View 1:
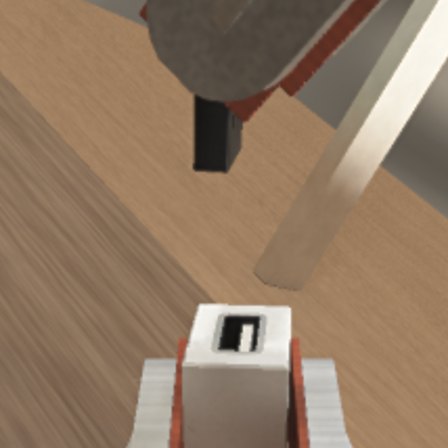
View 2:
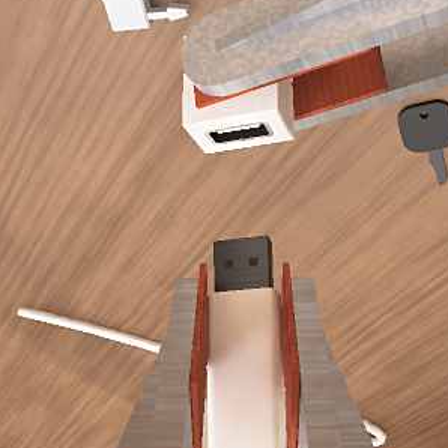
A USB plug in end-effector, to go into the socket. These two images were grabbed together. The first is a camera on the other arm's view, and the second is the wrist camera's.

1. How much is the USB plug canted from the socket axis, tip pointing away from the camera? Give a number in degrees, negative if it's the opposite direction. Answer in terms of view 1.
2
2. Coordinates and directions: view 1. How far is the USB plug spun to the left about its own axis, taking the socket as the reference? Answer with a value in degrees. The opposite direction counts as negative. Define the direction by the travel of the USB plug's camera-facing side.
5
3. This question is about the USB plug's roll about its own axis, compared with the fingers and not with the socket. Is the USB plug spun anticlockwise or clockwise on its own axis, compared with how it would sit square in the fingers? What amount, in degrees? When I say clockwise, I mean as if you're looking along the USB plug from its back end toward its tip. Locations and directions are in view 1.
Anticlockwise, 13°
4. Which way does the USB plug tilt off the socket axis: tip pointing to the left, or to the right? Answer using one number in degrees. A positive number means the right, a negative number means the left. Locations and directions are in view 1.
-1
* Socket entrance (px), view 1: [239, 332]
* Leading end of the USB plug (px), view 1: [218, 160]
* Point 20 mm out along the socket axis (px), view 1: [240, 192]
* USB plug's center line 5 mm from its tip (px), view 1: [218, 121]
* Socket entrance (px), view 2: [239, 133]
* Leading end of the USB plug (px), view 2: [242, 241]
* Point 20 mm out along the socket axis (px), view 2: [239, 218]
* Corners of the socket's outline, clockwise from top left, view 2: [208, 132], [263, 123], [270, 134], [216, 143]
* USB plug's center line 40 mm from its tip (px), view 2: [246, 428]
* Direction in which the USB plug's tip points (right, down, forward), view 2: [-0.01, -0.96, 0.30]
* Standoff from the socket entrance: 24.2 mm
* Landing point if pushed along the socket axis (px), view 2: [242, 139]
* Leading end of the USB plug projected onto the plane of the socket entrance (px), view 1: [218, 331]
